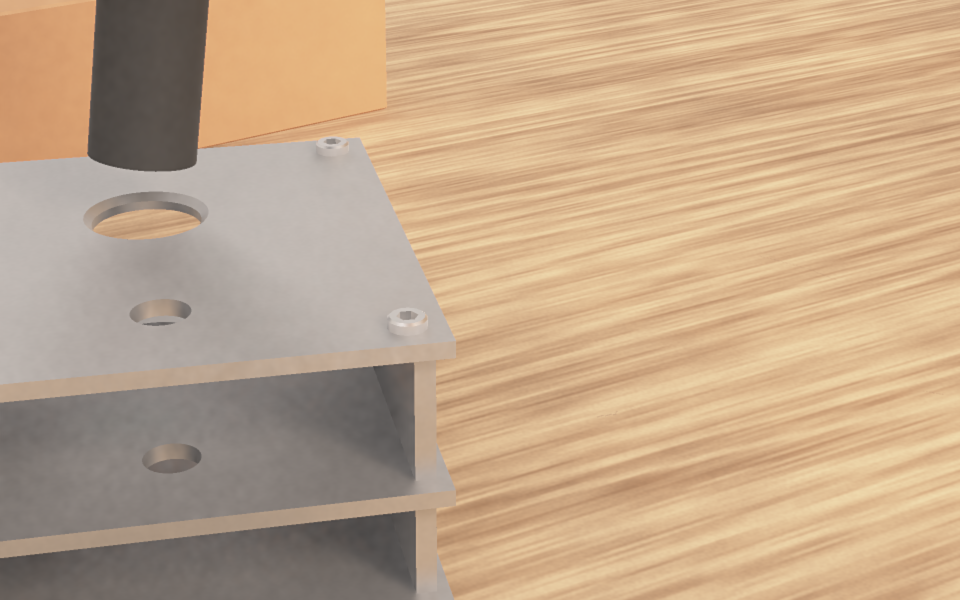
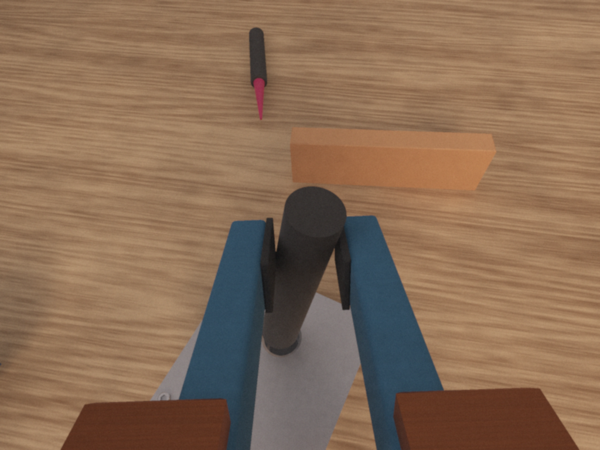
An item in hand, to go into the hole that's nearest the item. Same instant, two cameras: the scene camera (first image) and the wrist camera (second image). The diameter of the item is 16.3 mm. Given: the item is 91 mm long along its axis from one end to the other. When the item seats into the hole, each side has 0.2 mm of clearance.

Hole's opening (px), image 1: (146, 214)
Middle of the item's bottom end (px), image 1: (142, 157)
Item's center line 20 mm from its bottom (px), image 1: (151, 26)
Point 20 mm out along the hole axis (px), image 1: (136, 90)
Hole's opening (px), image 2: (281, 336)
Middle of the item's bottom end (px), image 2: (280, 330)
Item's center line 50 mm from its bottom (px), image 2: (294, 281)
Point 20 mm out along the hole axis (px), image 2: (278, 322)
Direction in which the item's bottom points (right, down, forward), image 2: [-0.14, 0.56, 0.82]
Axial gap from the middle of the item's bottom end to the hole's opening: 9.5 mm
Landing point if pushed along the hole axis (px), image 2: (281, 337)
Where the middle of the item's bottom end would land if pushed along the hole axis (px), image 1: (146, 215)
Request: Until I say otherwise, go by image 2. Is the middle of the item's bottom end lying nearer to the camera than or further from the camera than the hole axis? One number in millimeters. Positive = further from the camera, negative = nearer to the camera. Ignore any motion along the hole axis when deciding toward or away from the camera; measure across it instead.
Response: -0.2
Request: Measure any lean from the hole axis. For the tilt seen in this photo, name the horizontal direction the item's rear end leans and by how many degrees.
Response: Right, 10.0°
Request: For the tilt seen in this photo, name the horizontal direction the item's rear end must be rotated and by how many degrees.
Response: Left, 10.0°
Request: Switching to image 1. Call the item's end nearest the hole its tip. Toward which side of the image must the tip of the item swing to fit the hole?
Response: Right
